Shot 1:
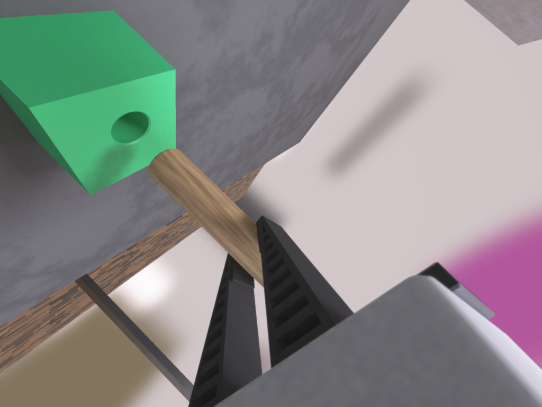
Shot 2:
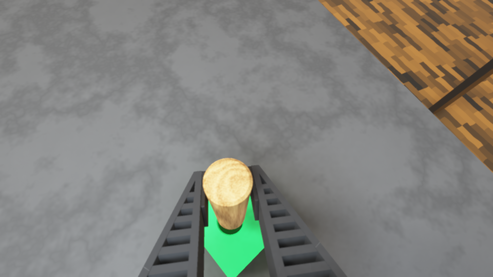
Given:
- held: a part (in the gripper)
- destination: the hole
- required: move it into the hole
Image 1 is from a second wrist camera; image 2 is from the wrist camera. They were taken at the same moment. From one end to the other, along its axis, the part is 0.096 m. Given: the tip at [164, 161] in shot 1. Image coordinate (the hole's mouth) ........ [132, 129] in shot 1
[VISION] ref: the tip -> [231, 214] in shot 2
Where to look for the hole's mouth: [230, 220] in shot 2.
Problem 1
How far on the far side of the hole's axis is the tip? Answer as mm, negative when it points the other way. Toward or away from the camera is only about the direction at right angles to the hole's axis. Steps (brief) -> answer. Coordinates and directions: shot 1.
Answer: Tip at [164, 161], hole at [132, 129]
Gap along the axis ≈ 27.8 mm
Pushed straight in, it lands at [132, 130]
Its miss has a component of 1.4 px away from the camera
Scale that way ≈ 1.21 px/mm
Offset = 1.4 / 1.21 = 1.2 mm
Answer: +1.2
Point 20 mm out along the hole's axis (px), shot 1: [154, 151]
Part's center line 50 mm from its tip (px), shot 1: [222, 218]
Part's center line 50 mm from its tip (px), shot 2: [229, 201]
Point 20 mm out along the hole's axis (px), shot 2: [230, 217]
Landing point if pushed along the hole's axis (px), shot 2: [231, 219]
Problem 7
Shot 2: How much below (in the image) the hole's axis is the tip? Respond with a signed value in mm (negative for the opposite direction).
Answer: -0.8
